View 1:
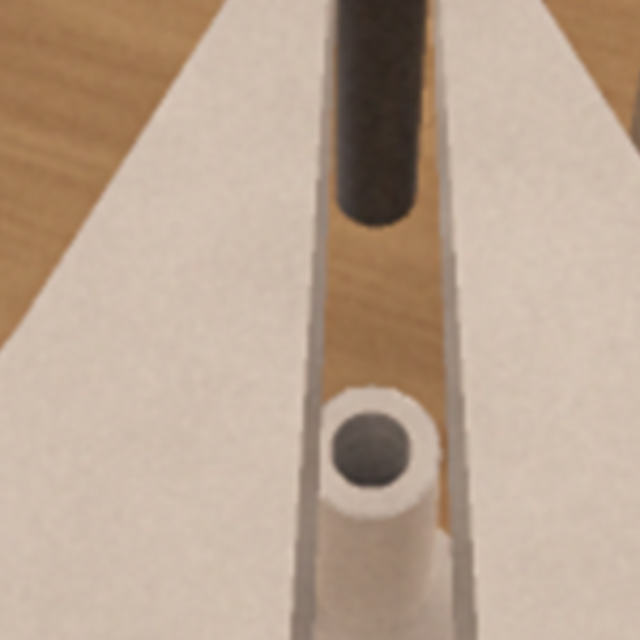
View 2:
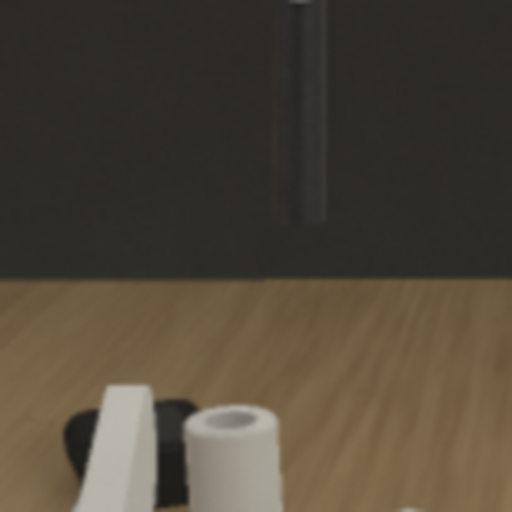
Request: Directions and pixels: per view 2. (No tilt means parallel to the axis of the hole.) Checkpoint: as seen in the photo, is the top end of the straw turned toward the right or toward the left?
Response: right
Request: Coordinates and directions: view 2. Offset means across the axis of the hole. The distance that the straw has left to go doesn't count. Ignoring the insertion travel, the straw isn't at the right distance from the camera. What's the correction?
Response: Bring it closer to the camera.
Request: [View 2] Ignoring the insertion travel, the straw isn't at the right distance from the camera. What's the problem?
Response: It's too far from the camera.
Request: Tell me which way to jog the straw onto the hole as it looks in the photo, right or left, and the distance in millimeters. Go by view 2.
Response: Left, 11 millimeters
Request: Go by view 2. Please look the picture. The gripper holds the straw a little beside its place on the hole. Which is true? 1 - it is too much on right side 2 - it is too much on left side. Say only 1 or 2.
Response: 1
